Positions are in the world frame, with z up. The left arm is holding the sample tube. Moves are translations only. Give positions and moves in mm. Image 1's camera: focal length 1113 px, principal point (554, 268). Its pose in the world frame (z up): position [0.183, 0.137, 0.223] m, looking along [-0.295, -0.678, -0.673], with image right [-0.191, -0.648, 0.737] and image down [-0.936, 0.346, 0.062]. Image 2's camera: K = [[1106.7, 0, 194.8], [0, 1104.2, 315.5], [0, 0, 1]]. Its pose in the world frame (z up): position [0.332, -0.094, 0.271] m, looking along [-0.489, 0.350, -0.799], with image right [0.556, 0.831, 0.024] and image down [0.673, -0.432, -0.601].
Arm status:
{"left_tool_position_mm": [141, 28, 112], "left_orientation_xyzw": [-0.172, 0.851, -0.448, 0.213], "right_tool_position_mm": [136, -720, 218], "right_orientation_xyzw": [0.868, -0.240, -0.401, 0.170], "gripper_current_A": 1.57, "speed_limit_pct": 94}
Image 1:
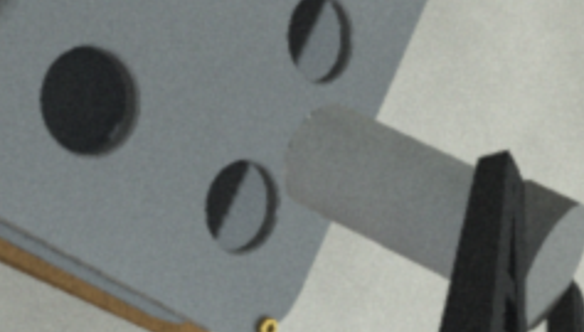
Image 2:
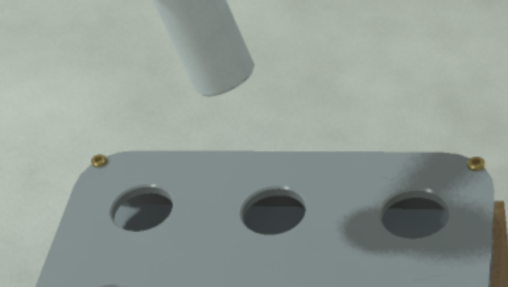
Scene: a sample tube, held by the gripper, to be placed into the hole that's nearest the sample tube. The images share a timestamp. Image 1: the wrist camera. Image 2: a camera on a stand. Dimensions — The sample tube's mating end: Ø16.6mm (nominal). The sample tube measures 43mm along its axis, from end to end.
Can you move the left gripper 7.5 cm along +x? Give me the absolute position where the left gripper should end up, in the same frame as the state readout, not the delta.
[216, 28, 112]
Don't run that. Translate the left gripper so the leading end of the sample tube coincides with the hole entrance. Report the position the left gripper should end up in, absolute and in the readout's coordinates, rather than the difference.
[153, 39, 68]
